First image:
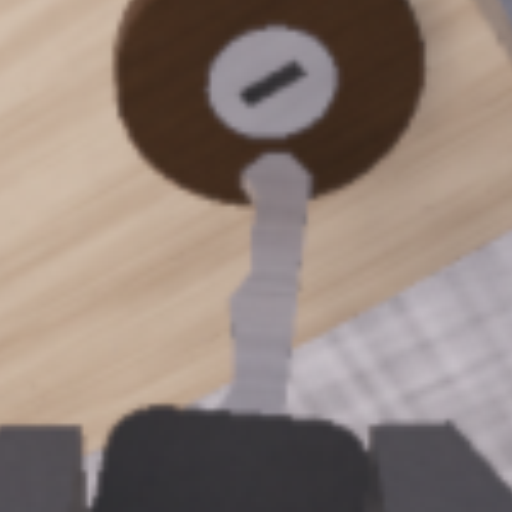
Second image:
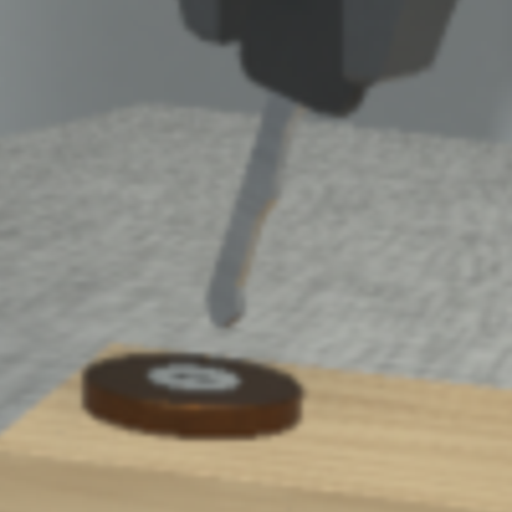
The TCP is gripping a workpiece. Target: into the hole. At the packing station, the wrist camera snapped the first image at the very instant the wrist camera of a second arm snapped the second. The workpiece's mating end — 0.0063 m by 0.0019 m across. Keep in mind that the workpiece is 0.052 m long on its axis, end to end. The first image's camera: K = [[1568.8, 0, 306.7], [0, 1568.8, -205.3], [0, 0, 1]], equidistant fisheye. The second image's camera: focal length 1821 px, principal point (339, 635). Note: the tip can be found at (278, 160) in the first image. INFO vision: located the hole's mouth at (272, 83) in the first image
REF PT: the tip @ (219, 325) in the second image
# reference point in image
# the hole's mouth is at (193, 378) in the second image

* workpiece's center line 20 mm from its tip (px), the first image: (257, 316)
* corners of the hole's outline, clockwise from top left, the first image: (237, 92), (295, 58), (307, 74), (249, 108)
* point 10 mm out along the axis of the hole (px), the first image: (285, 141)
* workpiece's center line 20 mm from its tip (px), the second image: (264, 185)
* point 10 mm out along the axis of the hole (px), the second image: (198, 305)
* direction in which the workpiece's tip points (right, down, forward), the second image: [-0.32, 0.87, 0.38]
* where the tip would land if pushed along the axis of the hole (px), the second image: (216, 374)
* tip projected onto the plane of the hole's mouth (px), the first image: (270, 121)

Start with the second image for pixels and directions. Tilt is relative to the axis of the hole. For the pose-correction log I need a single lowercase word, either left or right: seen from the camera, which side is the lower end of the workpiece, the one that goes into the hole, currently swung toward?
left

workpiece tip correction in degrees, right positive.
14

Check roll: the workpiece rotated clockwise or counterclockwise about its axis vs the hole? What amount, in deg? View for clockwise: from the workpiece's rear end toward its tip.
32° clockwise

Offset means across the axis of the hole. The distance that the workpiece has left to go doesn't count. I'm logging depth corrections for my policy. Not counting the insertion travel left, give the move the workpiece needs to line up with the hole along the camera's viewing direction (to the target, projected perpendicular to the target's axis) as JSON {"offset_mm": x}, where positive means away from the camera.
{"offset_mm": -3.1}

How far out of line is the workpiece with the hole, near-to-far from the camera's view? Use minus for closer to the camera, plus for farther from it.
+3.1 mm

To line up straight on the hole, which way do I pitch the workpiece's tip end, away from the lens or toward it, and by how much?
Toward the lens, 3°

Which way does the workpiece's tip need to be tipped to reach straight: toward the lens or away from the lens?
Toward the lens, by 3°.

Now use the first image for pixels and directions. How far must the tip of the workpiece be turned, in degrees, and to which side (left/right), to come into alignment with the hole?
13 degrees, left
